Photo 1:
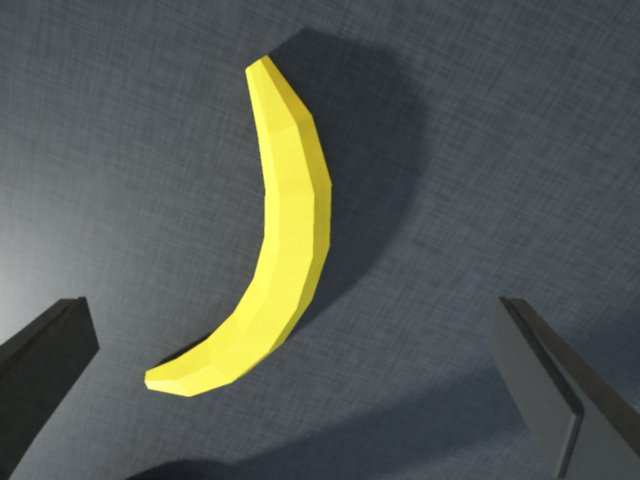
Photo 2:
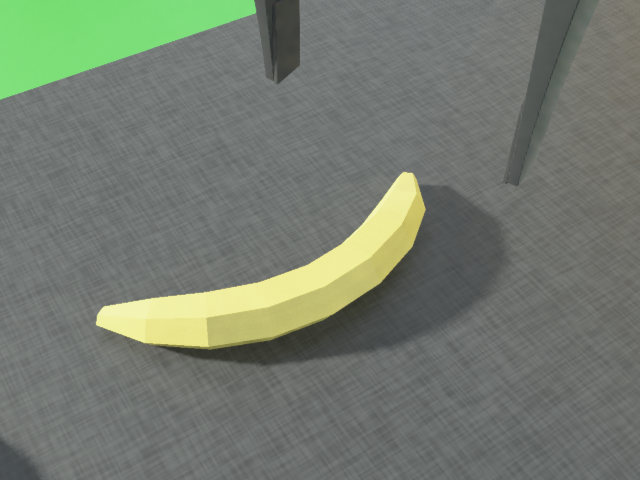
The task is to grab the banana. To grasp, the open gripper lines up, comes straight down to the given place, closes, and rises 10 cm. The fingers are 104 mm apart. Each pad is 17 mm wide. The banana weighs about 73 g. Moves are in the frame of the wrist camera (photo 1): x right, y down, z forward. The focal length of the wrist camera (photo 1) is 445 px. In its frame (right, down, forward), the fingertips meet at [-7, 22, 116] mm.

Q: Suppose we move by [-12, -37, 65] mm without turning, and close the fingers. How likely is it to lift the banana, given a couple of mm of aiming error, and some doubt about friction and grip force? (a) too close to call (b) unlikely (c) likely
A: a

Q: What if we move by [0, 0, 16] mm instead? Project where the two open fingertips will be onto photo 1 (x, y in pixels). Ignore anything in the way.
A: [121, 312] and [471, 312]

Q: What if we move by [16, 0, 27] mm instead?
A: [186, 307] and [511, 307]

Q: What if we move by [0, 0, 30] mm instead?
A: [140, 305] and [456, 305]
